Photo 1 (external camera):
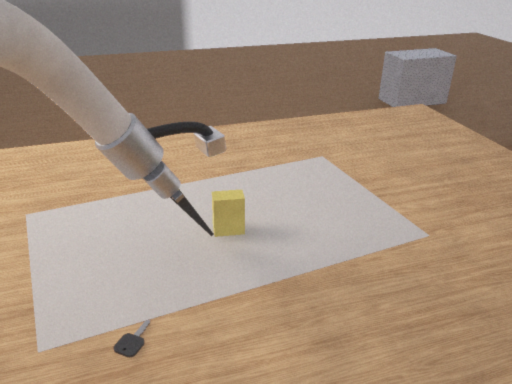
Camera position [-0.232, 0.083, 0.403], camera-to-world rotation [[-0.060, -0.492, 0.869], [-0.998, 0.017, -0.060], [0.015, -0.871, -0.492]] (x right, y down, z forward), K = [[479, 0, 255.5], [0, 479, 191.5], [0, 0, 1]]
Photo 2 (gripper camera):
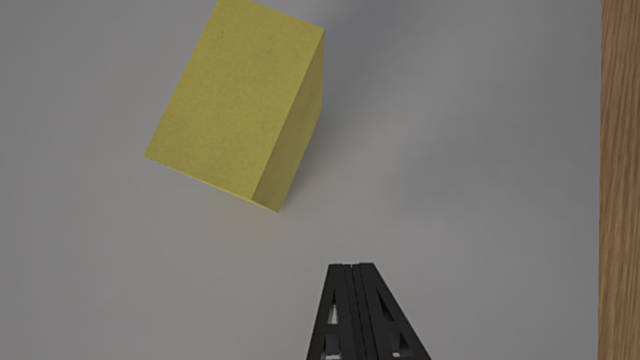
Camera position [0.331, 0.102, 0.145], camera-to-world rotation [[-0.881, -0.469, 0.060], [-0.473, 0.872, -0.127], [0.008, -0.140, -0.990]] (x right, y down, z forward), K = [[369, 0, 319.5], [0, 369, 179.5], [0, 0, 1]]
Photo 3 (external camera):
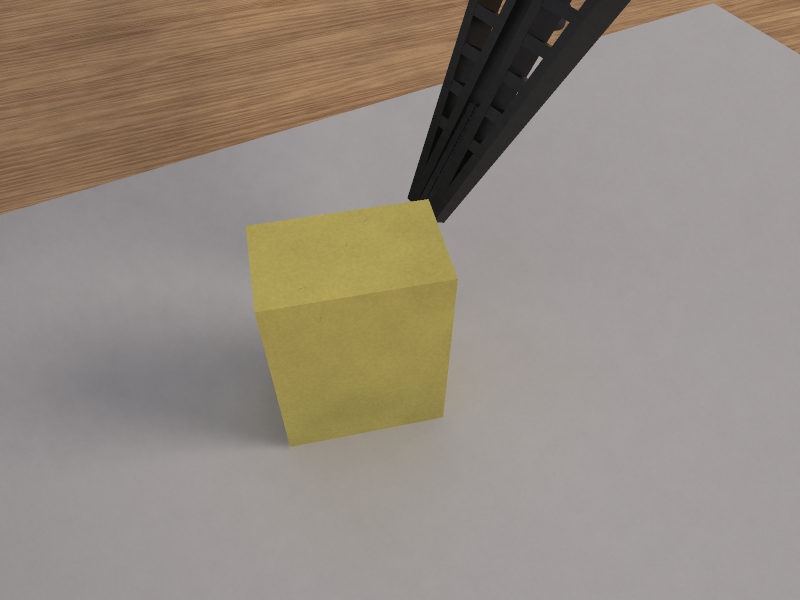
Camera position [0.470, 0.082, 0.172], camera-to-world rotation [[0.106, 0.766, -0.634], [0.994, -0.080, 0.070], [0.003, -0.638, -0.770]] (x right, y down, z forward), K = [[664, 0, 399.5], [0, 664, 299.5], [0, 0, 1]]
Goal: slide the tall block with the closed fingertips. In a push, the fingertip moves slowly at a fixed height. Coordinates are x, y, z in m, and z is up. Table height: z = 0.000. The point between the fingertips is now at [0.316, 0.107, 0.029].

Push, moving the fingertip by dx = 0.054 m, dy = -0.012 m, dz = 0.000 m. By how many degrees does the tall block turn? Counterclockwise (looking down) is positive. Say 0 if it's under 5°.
-41

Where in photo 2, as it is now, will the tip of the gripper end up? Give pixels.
[219, 155]
